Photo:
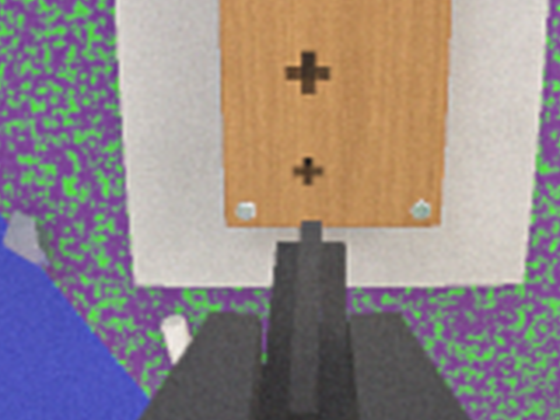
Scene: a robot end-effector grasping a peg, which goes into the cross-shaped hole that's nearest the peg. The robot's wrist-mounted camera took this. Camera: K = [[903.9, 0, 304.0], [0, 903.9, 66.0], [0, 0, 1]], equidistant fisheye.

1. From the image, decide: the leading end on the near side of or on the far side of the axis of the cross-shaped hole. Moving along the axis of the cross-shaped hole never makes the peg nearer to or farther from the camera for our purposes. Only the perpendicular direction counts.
far side

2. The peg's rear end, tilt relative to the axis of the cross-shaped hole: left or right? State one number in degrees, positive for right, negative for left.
-2

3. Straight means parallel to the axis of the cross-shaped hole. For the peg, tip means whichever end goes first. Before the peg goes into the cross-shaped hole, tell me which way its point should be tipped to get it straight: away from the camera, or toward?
Away

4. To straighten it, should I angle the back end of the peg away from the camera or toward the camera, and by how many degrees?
Toward the camera, 5 degrees

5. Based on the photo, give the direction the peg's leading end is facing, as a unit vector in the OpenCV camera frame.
[0.03, -0.35, 0.93]

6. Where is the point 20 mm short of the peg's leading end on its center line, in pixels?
x=307, y=331

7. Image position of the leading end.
x=311, y=250

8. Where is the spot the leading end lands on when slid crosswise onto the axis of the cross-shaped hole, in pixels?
x=310, y=235

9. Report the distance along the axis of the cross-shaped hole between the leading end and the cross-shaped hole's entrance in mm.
Can't tell exactly from this far: about 68 to 90 mm. A closer look would settle it.

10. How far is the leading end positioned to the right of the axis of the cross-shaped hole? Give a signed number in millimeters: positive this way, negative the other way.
0.0

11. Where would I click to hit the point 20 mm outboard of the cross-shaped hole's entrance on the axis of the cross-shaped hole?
x=308, y=99

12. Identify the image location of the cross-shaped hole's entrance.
x=308, y=73

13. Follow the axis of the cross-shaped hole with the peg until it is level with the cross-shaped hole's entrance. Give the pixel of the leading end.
x=308, y=83
